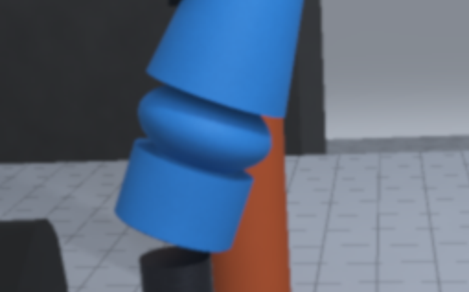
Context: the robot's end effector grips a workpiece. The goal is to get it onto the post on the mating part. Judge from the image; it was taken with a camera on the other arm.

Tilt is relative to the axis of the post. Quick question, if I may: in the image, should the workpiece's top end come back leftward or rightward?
It should come back 22° leftward.
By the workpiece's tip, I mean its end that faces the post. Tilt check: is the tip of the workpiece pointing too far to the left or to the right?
left
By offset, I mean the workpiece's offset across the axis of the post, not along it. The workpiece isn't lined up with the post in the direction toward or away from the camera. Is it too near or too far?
Too far
